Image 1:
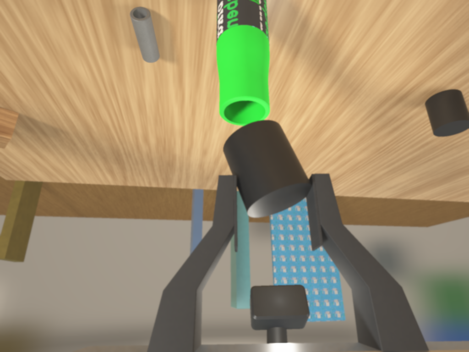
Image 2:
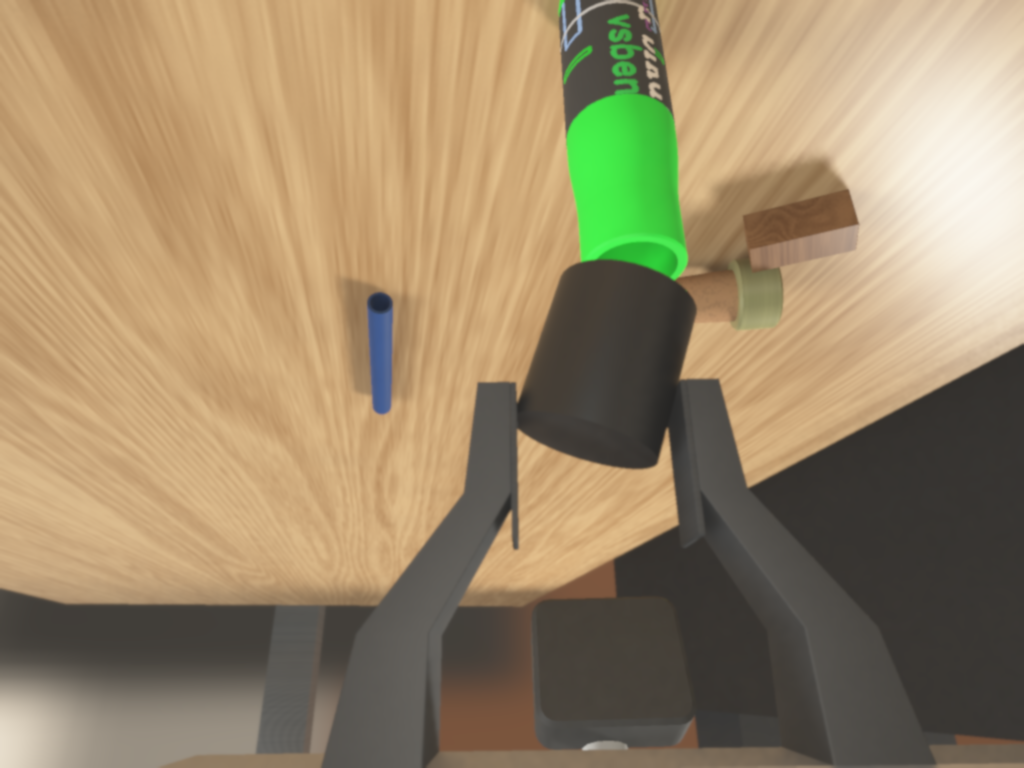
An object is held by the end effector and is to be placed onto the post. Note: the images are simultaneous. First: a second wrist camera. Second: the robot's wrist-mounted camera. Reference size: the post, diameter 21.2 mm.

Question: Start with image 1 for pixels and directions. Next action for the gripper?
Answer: Swing the object's back end 19.1° left and 4.9° to the far side, pivoting on its leading end. Move the object 2.9 mm left and 5.2 mm to the near side. Then push it straight on.
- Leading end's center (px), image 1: [252, 140]
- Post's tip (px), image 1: [244, 112]
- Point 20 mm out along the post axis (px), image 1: [245, 156]
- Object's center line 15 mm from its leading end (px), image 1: [265, 170]
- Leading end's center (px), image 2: [626, 298]
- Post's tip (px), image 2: [634, 268]
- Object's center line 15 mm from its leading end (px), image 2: [605, 369]
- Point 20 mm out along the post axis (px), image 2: [643, 356]
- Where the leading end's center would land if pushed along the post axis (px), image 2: [622, 253]
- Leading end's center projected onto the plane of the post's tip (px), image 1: [251, 119]
